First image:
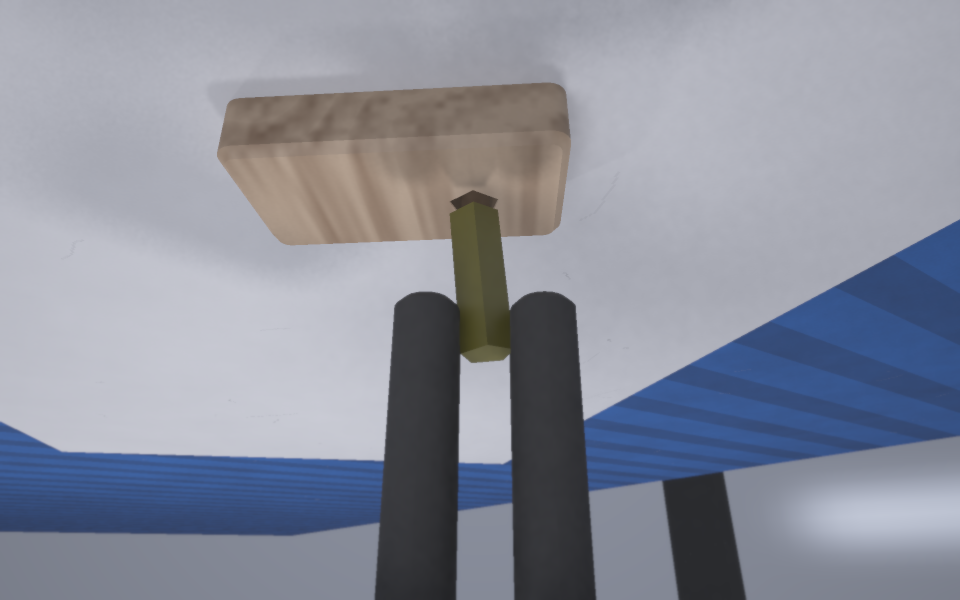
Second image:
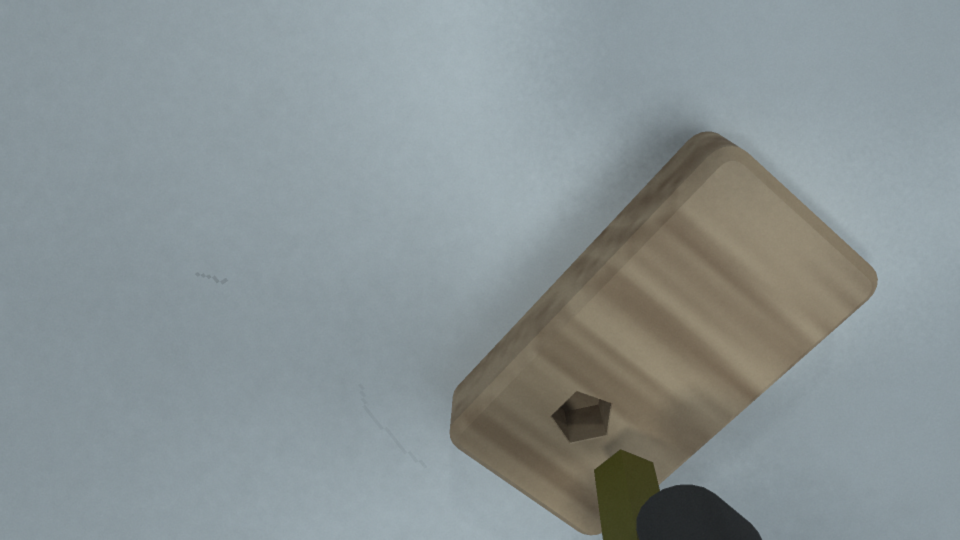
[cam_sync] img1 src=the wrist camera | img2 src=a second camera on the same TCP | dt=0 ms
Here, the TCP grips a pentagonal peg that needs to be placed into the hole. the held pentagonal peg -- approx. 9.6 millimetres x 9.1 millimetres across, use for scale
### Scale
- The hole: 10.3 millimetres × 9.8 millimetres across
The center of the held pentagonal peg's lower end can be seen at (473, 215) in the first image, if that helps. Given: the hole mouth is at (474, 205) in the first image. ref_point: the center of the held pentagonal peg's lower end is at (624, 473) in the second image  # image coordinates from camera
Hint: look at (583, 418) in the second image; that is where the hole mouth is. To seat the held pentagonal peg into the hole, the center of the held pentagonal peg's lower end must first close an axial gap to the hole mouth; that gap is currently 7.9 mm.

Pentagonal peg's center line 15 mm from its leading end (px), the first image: (480, 283)
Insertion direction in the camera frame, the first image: [-0.02, -0.91, 0.41]
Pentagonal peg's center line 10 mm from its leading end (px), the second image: (632, 518)
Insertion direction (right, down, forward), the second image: [0.01, -0.37, 0.93]
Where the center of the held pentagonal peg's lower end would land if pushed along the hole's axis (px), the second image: (616, 444)
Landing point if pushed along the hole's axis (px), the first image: (473, 183)
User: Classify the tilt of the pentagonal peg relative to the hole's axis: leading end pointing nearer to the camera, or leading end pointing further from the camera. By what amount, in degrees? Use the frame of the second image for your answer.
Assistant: 2.3° nearer
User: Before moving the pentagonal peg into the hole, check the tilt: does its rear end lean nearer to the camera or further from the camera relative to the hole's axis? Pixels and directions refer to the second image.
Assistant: Further
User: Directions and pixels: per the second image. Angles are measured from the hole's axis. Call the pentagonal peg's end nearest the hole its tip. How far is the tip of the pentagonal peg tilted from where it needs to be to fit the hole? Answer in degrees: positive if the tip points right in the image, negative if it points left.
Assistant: +3.4°
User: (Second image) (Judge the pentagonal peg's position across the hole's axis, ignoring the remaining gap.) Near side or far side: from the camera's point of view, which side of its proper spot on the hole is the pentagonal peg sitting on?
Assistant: Far side
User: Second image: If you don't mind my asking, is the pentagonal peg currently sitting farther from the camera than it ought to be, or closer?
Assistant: farther
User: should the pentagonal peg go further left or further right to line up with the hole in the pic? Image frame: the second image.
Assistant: further left
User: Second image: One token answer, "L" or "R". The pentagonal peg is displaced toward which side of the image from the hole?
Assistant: R
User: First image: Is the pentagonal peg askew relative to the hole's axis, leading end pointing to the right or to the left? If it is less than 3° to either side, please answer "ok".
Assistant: Left
